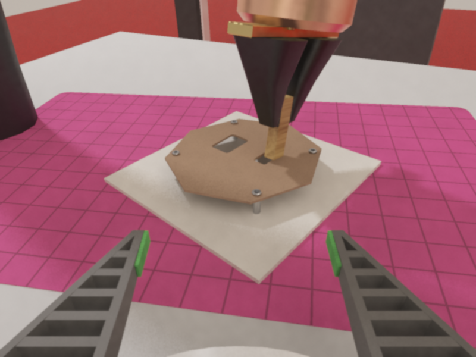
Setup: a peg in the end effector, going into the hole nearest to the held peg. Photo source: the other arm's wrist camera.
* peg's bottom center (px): (273, 156)
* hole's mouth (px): (265, 157)
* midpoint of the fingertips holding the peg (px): (277, 123)
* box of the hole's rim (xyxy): [253, 151, 277, 164]
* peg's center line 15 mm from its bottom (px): (277, 136)
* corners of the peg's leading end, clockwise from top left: (263, 156), (273, 152), (283, 156), (273, 160)
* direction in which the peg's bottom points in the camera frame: [-0.10, 0.90, 0.43]
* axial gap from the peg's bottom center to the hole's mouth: 1.5 mm
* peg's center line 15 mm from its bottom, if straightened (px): (274, 138)
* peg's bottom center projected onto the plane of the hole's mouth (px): (273, 158)
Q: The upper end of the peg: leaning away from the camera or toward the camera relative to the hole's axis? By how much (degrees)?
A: 10.0° away
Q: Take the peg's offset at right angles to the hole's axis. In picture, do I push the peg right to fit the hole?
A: No
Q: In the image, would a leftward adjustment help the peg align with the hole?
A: Yes
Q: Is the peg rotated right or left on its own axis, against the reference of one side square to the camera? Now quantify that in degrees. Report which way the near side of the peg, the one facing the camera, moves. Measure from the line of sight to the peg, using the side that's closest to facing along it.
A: 30.3° left
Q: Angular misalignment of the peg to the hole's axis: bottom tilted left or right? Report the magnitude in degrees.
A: 7.1° left
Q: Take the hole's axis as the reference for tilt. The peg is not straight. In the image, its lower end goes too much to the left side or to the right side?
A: left
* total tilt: 12.2°
